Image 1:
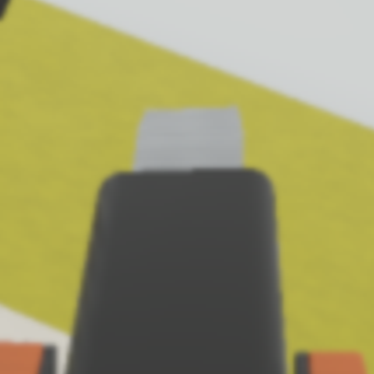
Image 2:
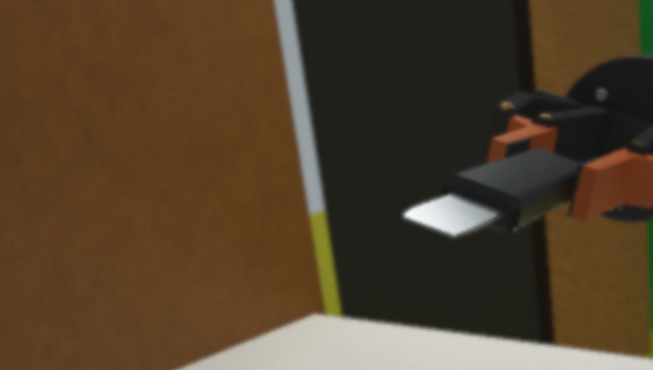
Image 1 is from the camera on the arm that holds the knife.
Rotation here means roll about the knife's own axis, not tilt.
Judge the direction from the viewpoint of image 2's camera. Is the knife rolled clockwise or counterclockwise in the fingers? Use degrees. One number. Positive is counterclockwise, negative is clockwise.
-3
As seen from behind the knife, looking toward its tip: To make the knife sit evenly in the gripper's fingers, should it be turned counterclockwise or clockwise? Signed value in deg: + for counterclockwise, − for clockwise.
-3
